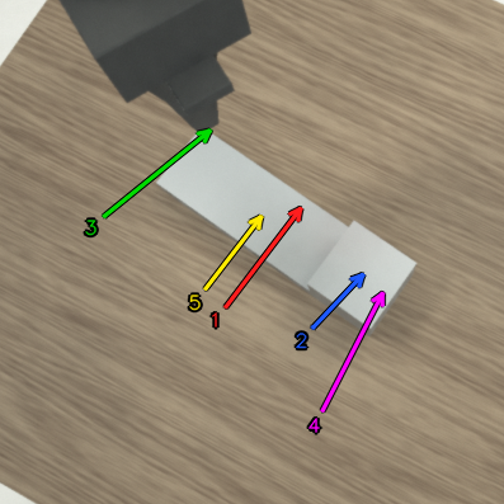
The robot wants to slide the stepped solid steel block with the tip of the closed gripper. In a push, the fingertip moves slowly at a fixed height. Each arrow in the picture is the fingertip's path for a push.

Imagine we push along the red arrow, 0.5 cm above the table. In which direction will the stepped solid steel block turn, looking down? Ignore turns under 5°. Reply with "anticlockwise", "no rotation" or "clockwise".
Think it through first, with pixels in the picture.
The push goes from [225, 306] to [300, 208].
In the picture, it goes mostly up.
The center of mass is at [306, 243].
The push's line passes left of the center of mass.
Pushing up, left of the center of mass, turns it clockwise.
Answer: clockwise
